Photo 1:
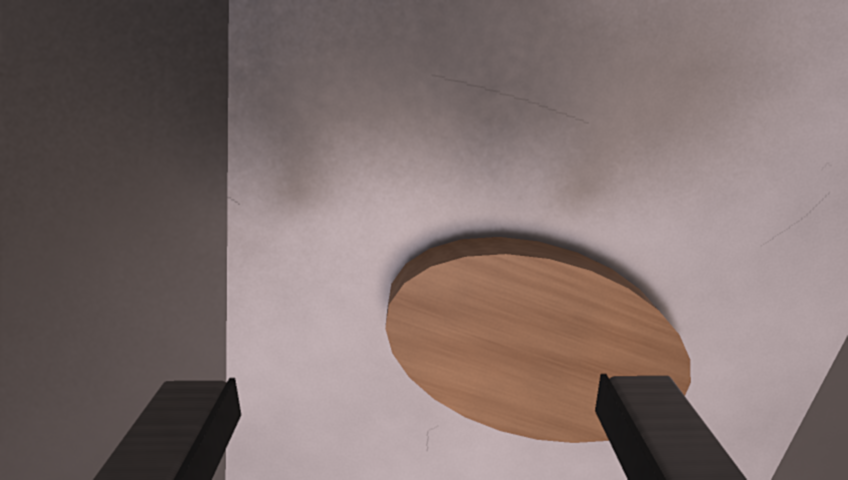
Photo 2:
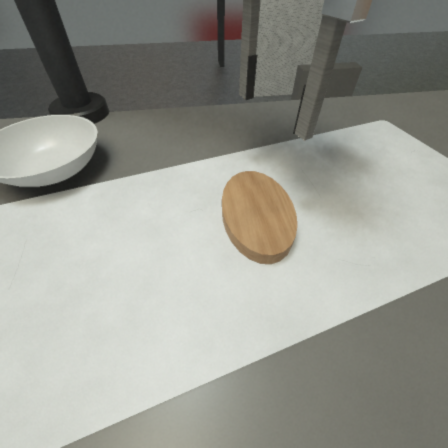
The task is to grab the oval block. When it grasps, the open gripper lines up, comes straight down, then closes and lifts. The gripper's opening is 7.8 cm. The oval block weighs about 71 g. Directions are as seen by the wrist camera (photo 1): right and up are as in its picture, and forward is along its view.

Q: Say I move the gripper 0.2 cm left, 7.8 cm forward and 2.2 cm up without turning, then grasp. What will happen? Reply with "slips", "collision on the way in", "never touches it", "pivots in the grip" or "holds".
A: collision on the way in

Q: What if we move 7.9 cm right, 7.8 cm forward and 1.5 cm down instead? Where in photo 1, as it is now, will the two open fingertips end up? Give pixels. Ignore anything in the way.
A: (528, 371) and (737, 369)

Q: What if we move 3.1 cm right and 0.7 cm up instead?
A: (383, 366) and (739, 362)

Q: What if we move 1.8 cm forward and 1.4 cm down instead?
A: (264, 429) and (573, 426)

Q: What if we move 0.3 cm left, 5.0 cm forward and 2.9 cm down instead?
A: (287, 438) and (534, 435)
